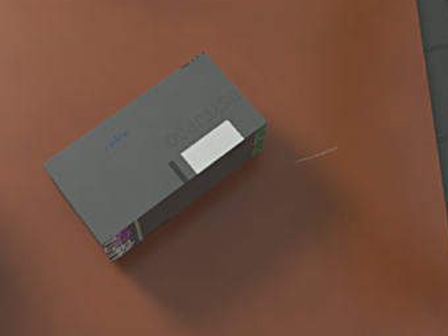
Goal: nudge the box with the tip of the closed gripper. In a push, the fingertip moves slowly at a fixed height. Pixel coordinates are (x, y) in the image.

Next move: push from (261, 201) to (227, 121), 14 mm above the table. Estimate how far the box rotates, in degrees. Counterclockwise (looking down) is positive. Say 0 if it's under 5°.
26
